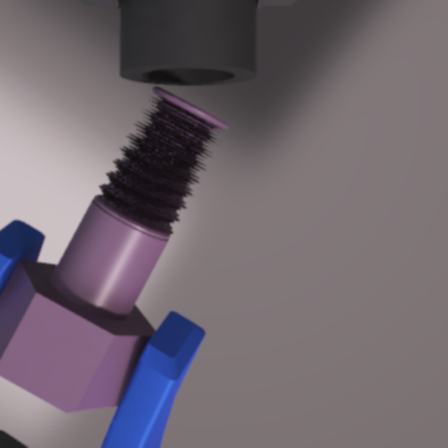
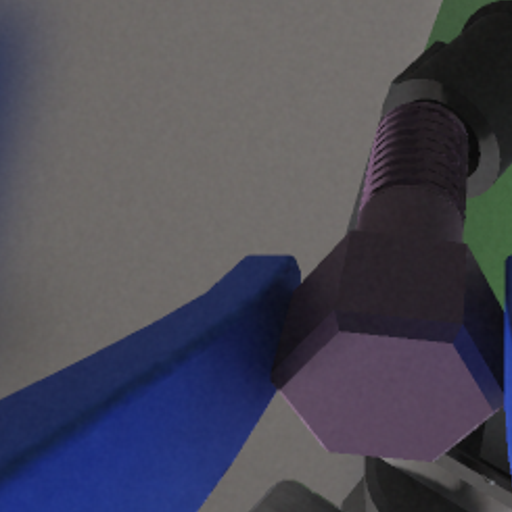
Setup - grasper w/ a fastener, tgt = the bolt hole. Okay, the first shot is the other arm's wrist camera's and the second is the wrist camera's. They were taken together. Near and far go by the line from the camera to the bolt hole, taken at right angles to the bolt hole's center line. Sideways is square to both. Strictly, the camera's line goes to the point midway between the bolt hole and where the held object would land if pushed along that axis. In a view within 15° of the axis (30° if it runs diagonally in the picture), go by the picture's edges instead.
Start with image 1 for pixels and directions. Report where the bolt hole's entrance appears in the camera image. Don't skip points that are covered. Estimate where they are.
(188, 75)
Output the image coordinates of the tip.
(192, 105)
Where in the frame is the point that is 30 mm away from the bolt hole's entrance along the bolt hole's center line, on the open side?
(187, 248)
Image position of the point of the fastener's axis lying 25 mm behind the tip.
(126, 228)
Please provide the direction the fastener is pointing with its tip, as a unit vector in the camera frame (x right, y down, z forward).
[0.47, -0.88, 0.03]
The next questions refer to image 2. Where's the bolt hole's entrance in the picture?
(438, 140)
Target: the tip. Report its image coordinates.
(422, 138)
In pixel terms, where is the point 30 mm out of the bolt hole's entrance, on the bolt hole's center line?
(332, 241)
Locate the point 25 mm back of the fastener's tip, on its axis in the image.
(409, 237)
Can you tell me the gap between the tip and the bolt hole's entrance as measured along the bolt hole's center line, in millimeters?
4.8
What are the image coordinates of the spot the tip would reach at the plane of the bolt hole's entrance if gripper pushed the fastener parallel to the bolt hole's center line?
(437, 124)
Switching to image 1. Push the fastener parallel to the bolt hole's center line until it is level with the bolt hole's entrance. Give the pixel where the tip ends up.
(192, 78)
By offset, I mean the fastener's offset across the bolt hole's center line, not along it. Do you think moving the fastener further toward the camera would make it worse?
No
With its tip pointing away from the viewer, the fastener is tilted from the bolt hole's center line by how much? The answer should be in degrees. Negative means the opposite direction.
-5
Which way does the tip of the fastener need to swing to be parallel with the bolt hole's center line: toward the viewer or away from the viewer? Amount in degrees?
5° away
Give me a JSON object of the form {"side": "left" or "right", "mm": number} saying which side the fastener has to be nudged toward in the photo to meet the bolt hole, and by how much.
{"side": "left", "mm": 0.7}
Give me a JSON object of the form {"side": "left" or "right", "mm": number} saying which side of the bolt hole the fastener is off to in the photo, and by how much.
{"side": "right", "mm": 0.7}
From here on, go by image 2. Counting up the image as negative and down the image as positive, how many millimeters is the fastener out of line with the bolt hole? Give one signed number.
-2.2 mm
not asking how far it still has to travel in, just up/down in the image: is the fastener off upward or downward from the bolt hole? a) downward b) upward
b
